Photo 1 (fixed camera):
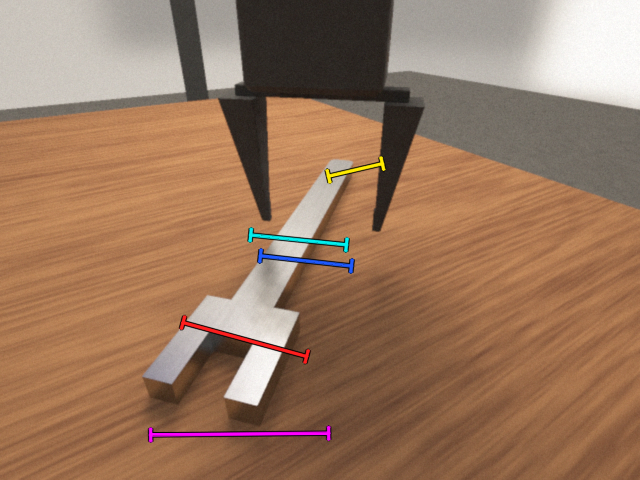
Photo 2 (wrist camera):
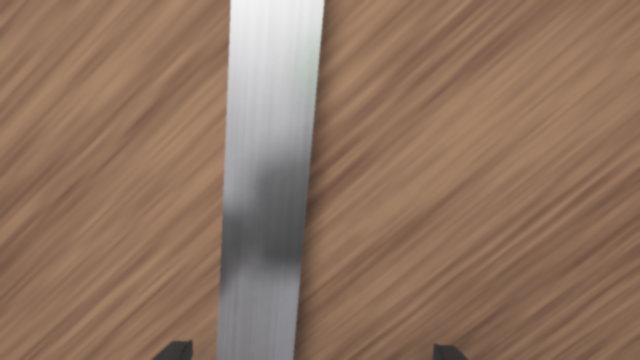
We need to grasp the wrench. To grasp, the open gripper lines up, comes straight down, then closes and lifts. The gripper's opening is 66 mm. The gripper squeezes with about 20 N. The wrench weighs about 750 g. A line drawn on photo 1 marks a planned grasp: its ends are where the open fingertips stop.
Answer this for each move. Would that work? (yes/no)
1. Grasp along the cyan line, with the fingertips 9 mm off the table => yes
